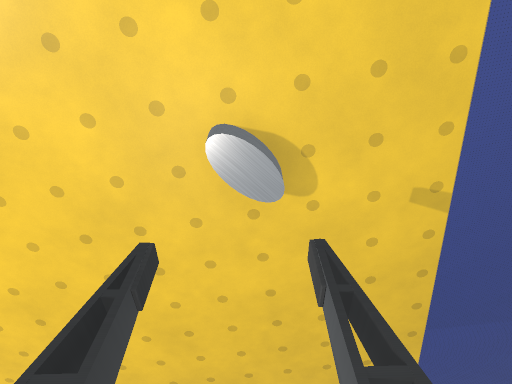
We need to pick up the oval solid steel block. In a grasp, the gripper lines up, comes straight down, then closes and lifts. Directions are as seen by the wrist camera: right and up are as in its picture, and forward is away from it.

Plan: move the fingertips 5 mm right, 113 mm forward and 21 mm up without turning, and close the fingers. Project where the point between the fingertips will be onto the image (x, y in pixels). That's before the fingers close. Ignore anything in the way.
[249, 199]

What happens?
A finger catches its edge, and pushes it aside.

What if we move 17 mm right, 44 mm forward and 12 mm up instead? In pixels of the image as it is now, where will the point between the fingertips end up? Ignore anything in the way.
[266, 216]

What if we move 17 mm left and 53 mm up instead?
[196, 136]

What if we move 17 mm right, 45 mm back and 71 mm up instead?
[274, 54]

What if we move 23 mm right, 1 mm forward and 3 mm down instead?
[281, 256]
